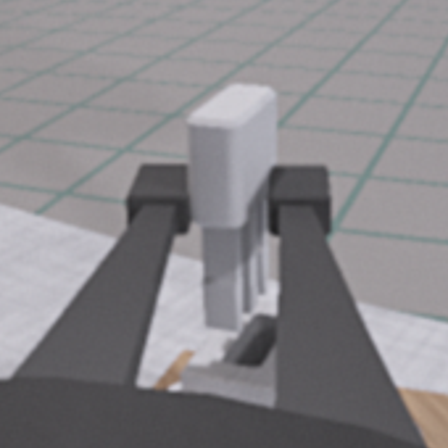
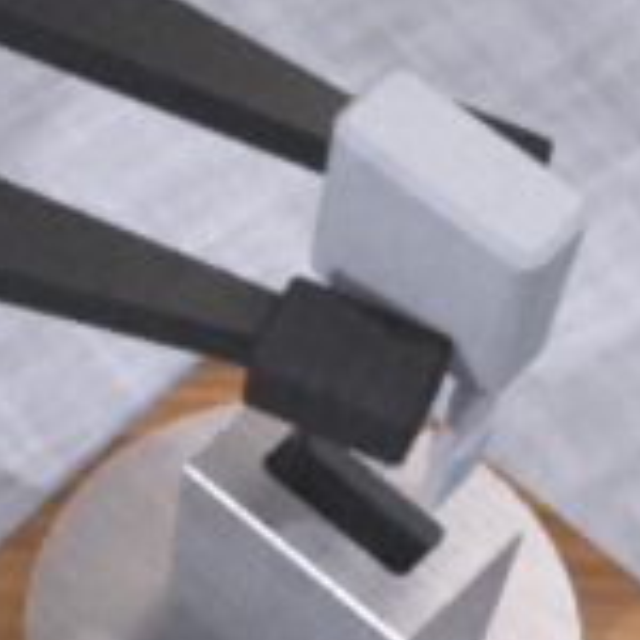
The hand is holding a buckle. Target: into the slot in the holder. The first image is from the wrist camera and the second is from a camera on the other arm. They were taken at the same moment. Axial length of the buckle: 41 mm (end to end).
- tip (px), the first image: [237, 308]
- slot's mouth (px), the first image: [257, 339]
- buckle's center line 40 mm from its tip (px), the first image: [233, 109]
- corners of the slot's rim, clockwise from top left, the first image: [255, 311], [293, 317], [259, 369], [218, 361]
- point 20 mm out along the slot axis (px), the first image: [255, 246]
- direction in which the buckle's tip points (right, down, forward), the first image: [-0.01, 0.96, 0.29]
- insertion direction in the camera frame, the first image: [-0.01, 0.96, 0.29]
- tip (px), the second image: [389, 443]
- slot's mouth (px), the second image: [353, 498]
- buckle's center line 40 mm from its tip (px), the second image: [460, 171]
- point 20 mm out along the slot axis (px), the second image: [382, 380]
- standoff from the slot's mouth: 5.8 mm
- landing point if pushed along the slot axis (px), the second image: [380, 475]
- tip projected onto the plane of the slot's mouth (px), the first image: [238, 334]

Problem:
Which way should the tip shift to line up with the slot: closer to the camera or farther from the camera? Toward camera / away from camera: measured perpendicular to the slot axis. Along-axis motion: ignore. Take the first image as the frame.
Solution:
closer

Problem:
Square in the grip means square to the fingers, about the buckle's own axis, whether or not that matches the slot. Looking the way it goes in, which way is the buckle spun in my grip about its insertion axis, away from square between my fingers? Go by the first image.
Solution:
Clockwise

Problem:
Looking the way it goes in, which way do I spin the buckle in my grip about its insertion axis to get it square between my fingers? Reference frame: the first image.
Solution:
Counterclockwise

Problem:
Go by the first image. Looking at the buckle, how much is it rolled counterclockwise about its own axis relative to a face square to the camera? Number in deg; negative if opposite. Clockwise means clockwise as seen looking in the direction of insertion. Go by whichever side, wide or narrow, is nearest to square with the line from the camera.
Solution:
-20.1

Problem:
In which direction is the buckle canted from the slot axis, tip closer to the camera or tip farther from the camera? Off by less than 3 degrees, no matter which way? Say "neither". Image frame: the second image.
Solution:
neither

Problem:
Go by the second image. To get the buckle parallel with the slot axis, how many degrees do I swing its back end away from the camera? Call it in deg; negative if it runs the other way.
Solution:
0.0
